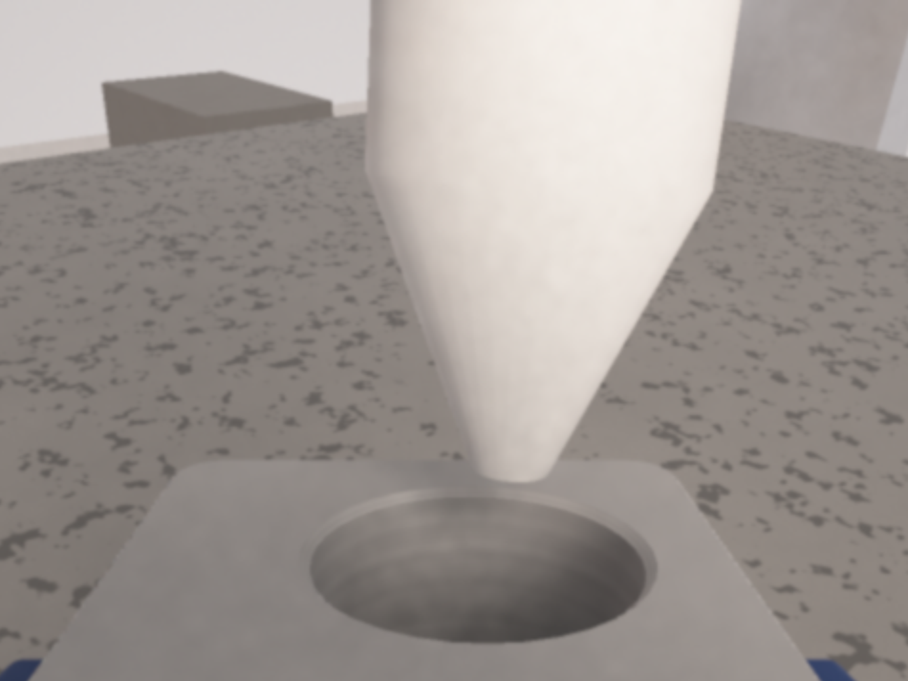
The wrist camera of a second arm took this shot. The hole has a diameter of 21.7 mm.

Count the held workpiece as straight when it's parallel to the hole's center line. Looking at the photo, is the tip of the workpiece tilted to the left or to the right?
To the left.

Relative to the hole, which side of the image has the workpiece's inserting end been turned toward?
Left

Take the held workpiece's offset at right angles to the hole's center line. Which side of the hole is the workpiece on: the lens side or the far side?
the far side

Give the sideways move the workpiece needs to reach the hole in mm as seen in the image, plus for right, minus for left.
-2.1 mm

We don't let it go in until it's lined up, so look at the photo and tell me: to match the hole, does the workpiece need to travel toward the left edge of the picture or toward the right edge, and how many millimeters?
Toward the left edge, 2.1 mm

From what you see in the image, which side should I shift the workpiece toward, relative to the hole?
The left
